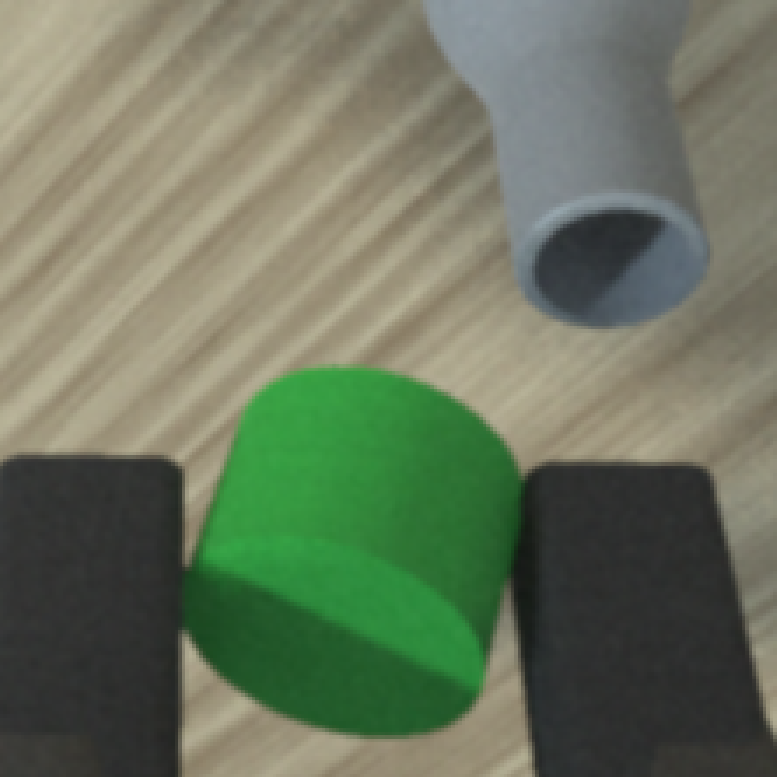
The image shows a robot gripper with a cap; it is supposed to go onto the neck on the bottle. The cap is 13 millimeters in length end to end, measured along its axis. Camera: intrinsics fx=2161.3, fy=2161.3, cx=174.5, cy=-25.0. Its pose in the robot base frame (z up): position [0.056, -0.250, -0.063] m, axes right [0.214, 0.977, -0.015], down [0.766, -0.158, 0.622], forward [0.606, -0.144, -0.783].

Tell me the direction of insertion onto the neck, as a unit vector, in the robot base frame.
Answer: [0.00, 0.00, -1.00]
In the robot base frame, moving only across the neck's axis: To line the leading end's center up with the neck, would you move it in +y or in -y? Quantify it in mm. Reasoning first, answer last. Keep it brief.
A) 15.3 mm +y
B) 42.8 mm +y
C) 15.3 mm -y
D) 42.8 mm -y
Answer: Move right ≈ 15.1 mm, along [0.04, 1.00, 0.00]
Move away from the camera ≈ -6.0 mm, along [1.00, -0.04, 0.00]
y: 15.1 × 1.0 + -6.0 × -0.04 = 15.3 mm
So: A
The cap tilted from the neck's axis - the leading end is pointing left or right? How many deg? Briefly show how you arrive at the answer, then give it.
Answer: Leading end at (379, 464)
10 mm back along its center line: (340, 602)
If it were straight, that would be at (390, 608)
The difference has a component of 49.4 px left
At about 18.0 px/mm, that's 49.4 / 18.0 = 2.7 mm
Its rear end leans asin(2.7 / 10) = 16° that way, so its leading end points right
So: Right, 16°
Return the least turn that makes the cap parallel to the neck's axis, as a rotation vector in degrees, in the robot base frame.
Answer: [-16, 3, 0]
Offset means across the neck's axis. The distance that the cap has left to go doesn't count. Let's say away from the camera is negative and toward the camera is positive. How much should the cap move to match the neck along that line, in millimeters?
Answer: +6.0 mm
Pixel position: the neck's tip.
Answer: (612, 265)
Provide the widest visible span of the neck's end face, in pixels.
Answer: 197 px
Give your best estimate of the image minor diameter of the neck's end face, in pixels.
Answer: 134 px
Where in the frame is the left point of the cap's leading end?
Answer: (240, 448)
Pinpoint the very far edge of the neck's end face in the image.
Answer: (618, 330)
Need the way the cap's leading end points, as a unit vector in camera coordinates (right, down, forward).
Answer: [0.29, -0.60, 0.75]
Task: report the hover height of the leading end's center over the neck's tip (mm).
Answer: 8.1 mm
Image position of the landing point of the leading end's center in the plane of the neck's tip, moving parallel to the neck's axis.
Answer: (372, 360)
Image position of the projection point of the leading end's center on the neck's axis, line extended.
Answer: (633, 369)
